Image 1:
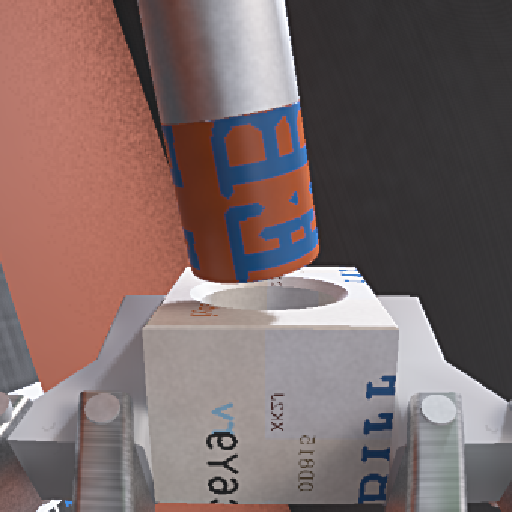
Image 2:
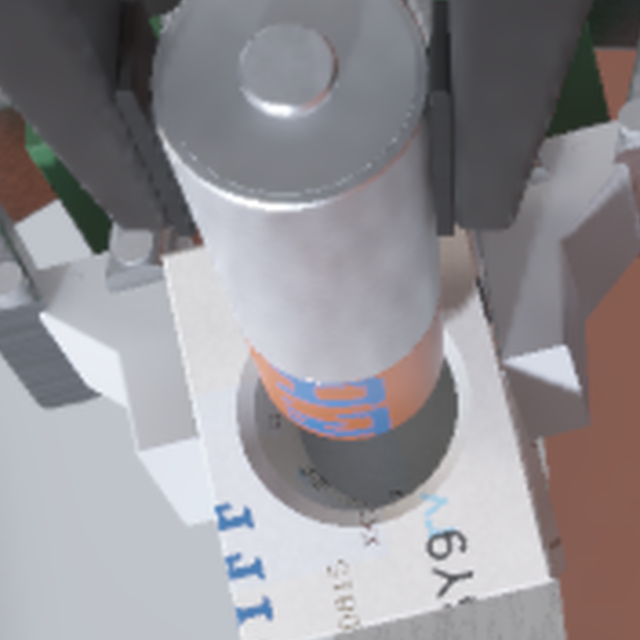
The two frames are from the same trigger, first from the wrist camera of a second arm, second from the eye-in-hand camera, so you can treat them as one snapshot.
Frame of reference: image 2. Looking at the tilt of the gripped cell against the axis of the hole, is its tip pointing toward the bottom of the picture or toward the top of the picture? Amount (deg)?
12 degrees down
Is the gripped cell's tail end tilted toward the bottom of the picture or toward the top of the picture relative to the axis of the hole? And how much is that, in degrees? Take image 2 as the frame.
12 degrees up
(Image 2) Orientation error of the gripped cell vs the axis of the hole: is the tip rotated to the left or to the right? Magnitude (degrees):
6 degrees left
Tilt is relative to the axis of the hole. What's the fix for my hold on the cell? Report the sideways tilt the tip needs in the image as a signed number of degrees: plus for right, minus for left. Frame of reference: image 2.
6°
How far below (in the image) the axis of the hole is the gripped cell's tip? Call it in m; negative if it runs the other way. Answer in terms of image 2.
-0.0054
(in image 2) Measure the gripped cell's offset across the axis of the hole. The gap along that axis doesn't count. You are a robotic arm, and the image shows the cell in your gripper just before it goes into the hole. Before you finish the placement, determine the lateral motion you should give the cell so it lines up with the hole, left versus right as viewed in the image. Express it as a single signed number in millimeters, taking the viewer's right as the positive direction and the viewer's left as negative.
-0.7 mm
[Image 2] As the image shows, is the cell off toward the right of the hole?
Yes
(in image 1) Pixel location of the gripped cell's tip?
(255,259)
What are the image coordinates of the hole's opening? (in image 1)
(269,290)
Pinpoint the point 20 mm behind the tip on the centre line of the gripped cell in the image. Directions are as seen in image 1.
(231,120)
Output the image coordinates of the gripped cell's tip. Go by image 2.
(350,348)
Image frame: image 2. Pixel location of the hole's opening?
(352,405)
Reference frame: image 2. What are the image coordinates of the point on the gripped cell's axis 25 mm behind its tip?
(333,268)
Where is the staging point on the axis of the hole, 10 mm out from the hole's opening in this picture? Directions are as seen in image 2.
(335,402)
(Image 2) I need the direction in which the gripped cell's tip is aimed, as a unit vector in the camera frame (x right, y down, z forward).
[0.00, 0.37, 0.93]
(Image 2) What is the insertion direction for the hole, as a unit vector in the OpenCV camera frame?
[0.11, 0.17, 0.98]
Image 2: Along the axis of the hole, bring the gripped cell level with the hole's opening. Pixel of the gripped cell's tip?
(360,351)
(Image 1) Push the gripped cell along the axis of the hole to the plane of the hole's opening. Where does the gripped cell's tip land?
(255,298)
